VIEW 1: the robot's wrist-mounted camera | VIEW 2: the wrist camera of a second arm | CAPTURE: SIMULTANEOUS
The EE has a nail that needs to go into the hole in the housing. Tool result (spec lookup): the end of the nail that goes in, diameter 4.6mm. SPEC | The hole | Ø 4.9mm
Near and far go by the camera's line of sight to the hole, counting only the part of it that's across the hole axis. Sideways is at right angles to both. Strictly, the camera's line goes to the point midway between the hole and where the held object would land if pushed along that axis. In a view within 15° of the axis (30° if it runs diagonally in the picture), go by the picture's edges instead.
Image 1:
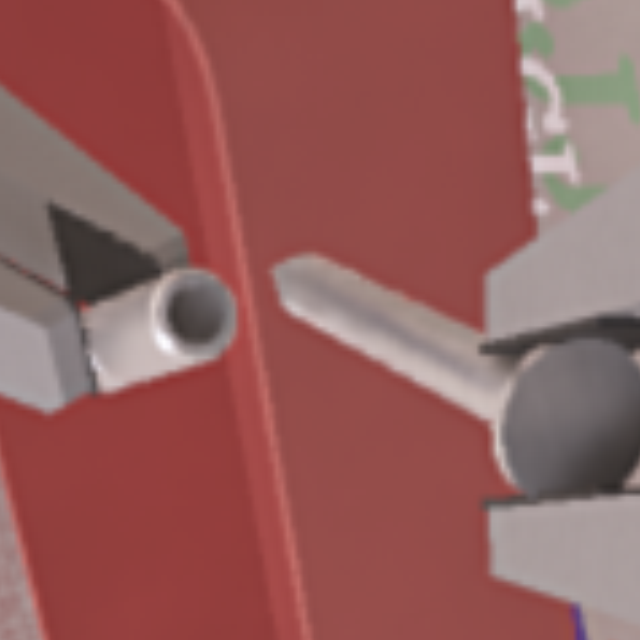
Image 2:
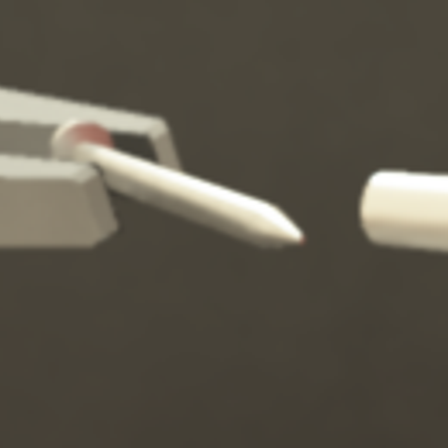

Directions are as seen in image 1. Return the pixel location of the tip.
(276, 269)

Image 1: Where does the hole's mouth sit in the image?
(195, 314)

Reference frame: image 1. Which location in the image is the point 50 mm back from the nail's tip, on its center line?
(565, 418)

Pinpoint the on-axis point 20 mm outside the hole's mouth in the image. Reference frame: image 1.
(282, 283)

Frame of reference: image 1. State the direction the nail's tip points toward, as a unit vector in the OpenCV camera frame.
[-0.37, -0.39, 0.84]

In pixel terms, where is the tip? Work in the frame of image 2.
(301, 239)

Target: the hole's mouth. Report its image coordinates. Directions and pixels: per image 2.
(380, 208)

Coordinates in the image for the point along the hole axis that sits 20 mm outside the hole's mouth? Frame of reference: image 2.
(238, 196)

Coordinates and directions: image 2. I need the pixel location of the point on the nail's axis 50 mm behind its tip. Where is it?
(88, 161)

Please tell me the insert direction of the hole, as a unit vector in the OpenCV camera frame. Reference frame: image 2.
[0.82, 0.17, -0.54]

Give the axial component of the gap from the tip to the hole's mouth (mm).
10 mm

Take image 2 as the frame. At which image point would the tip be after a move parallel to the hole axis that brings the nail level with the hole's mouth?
(375, 247)

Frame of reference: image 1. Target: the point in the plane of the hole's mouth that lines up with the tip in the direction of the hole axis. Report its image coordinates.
(233, 285)

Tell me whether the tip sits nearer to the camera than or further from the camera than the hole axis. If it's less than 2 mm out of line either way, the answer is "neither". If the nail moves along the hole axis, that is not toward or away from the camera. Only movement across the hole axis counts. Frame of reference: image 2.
neither

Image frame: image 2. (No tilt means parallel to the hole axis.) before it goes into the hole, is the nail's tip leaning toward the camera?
yes

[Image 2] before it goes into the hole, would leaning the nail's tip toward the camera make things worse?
yes

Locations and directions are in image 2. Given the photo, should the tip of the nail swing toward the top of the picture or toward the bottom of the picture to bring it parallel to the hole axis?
up
